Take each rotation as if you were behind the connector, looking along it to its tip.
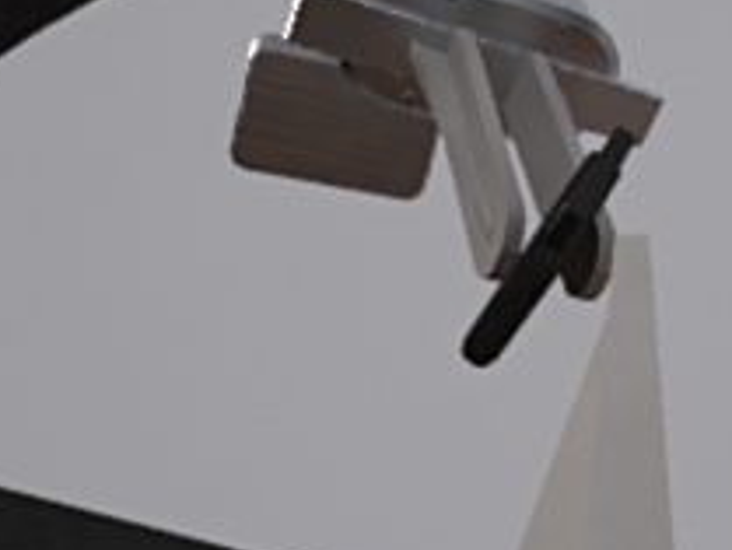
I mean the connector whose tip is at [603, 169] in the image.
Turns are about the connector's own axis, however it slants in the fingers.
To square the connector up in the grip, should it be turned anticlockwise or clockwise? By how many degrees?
clockwise, 28°
